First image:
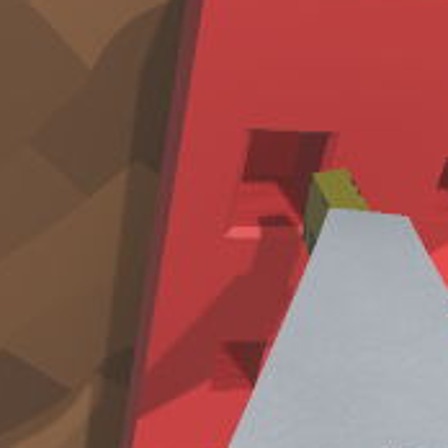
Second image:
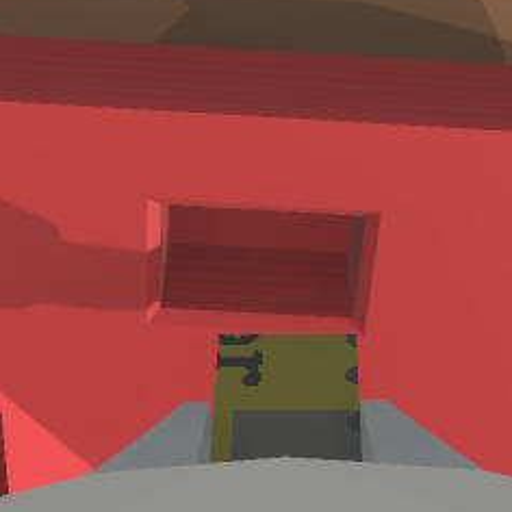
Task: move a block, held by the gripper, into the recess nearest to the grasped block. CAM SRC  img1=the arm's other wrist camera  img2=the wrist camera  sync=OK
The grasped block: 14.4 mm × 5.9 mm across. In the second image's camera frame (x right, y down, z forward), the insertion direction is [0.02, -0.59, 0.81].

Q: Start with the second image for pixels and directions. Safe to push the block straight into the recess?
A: Not yet. Tilt the block's rear end 10.2 degrees toward the viewer, pivoting on its tip. Turn it 4.6 degrees clockwise, as seen from its rear end. Shift the block 3 mm to the left and 5 mm toward the viewer. Then slide it straight in.
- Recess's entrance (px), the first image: [280, 186]
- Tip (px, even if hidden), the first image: [321, 199]
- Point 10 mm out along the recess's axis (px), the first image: [290, 227]
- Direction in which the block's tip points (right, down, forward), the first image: [-0.39, -0.57, 0.73]
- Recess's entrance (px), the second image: [259, 269]
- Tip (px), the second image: [287, 346]
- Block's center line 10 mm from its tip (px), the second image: [286, 419]
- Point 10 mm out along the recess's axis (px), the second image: [258, 323]
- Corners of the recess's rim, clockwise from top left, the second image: [159, 210], [366, 222], [353, 325], [158, 314]
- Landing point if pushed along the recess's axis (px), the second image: [287, 310]
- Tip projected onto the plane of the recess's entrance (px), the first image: [313, 172]
